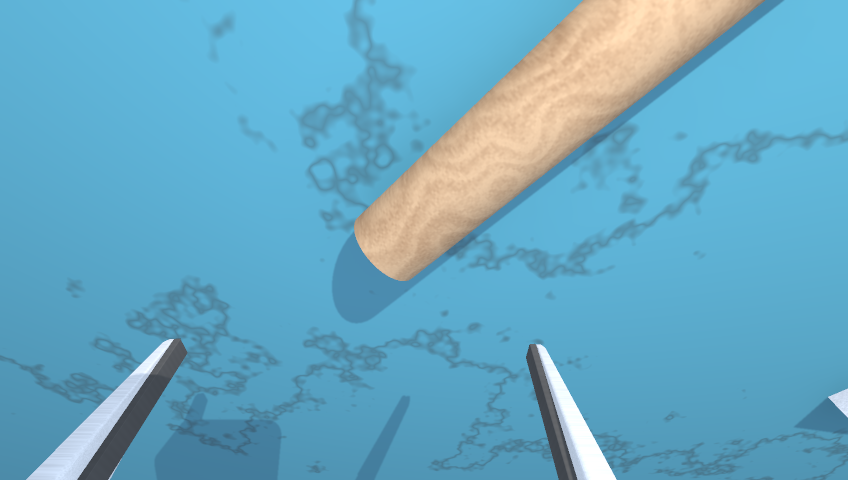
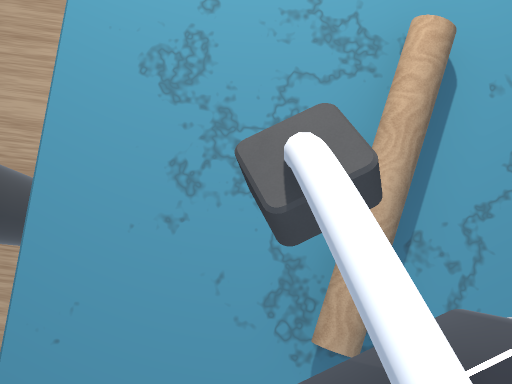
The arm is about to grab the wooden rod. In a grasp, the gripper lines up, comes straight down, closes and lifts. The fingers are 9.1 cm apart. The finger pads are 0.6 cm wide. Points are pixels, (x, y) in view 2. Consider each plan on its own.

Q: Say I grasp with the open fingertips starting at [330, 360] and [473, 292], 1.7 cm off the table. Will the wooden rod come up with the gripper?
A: No.

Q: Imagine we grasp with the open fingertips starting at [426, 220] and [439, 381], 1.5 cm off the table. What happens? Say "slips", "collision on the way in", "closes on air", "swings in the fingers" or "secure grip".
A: closes on air

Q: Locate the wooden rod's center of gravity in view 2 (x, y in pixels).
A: [386, 181]
